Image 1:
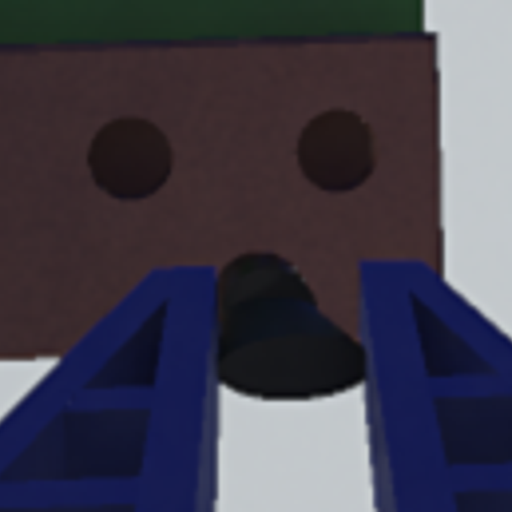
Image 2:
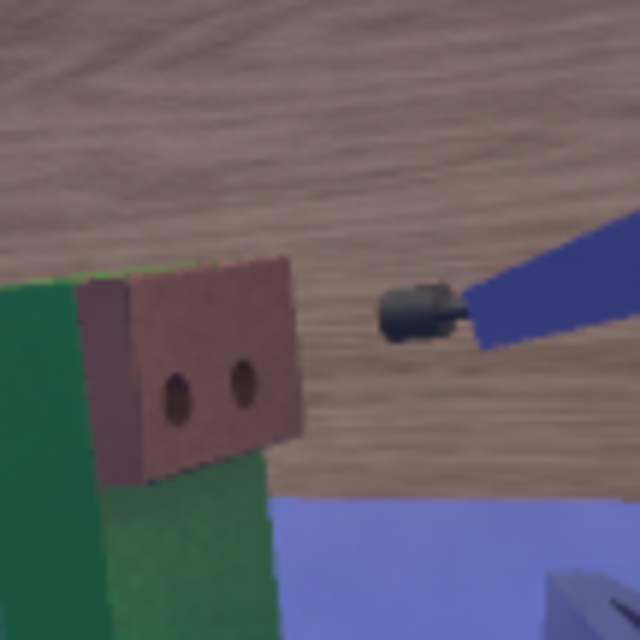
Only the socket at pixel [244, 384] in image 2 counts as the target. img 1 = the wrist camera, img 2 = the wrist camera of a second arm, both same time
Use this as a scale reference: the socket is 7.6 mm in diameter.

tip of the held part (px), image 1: (258, 297)
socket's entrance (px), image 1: (130, 158)
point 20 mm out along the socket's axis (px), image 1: (134, 176)
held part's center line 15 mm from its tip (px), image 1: (279, 335)
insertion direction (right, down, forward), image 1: [-0.14, -0.10, 0.98]
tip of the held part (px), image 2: (389, 316)
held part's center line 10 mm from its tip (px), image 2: (457, 308)
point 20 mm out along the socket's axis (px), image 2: (365, 378)
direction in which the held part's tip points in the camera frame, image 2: [-0.85, 0.03, 0.53]
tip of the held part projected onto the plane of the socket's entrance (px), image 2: (206, 329)
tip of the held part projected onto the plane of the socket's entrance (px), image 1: (234, 254)

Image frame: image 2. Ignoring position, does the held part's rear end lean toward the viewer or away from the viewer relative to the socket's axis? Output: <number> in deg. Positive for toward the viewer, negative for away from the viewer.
1.1

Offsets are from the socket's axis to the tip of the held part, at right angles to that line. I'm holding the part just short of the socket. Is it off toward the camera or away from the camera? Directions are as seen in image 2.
It's off toward the camera.

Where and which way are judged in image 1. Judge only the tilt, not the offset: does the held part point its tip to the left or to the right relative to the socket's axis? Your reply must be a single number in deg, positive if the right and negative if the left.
-1.0

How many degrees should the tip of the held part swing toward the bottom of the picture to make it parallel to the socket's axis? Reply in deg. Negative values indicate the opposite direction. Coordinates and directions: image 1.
2.5
